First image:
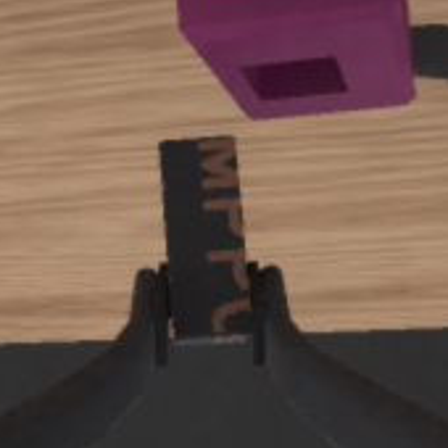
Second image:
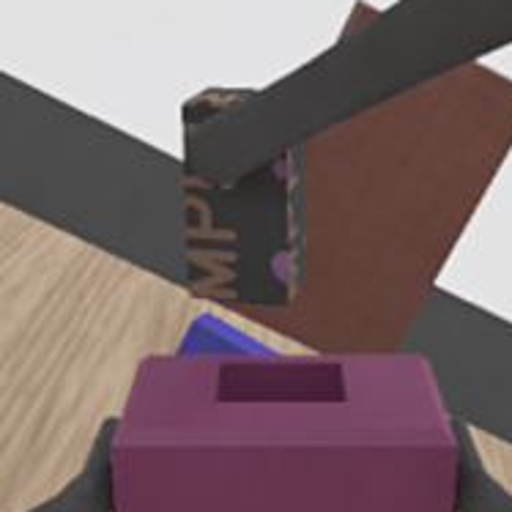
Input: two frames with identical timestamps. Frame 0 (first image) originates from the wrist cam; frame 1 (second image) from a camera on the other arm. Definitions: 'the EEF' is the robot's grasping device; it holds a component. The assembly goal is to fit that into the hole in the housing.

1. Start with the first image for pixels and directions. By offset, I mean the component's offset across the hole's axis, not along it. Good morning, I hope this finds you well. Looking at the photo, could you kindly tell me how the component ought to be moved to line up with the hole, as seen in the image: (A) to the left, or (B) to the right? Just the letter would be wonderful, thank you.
B
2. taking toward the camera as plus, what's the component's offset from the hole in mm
-7.6 mm
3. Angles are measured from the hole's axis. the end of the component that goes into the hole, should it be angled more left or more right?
right
